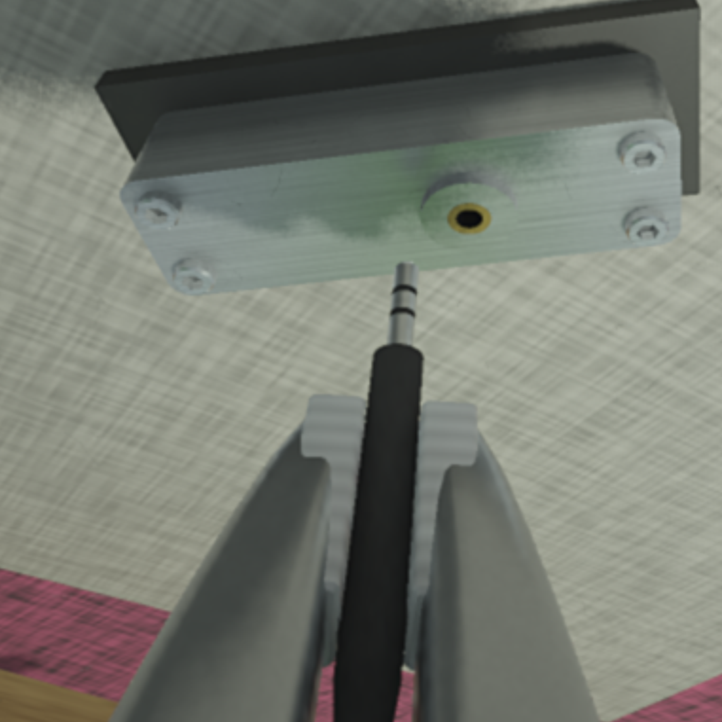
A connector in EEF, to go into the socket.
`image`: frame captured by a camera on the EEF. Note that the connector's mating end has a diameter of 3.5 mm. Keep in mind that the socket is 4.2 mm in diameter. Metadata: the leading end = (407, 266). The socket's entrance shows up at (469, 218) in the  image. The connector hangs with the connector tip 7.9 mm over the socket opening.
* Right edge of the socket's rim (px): (483, 219)
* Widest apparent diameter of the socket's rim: 28 px
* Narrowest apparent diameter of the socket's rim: 20 px
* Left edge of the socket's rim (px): (455, 218)
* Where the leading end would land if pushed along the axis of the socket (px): (411, 224)
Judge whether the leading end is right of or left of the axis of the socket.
Left
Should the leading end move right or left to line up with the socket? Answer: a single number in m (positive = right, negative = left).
+0.009
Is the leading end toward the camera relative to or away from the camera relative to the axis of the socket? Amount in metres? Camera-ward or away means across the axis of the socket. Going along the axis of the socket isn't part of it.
Away, 0.002 m
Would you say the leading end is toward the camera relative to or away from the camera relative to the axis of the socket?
Away
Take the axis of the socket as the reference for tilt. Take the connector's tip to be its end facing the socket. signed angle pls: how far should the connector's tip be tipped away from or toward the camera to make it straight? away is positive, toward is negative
+4°
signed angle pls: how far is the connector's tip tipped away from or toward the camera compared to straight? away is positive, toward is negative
-4°
